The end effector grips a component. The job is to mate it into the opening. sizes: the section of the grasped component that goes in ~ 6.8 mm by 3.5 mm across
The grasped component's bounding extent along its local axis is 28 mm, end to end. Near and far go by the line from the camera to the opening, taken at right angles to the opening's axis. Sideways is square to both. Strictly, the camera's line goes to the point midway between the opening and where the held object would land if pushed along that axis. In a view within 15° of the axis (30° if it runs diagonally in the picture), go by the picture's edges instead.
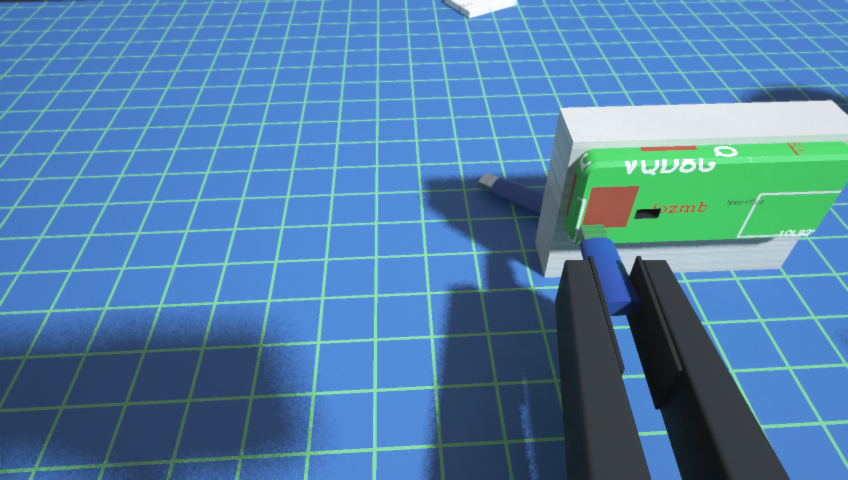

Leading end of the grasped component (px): [590, 229]
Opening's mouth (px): [647, 213]
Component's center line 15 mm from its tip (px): [605, 268]
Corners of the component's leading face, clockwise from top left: [579, 225], [603, 224], [601, 233], [577, 233]
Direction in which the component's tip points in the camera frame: [-0.05, -0.69, 0.72]
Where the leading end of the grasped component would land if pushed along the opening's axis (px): [588, 222]
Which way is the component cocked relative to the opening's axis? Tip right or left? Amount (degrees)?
0 degrees
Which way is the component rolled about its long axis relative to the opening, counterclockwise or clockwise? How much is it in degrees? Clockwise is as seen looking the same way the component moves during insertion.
0 degrees
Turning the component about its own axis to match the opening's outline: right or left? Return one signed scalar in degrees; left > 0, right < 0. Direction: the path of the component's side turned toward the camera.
0
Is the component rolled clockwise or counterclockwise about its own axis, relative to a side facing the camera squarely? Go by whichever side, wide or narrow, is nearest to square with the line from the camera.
Clockwise
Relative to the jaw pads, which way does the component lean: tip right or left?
Left
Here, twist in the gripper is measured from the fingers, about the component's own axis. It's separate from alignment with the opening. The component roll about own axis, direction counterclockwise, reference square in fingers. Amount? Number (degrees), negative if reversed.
0
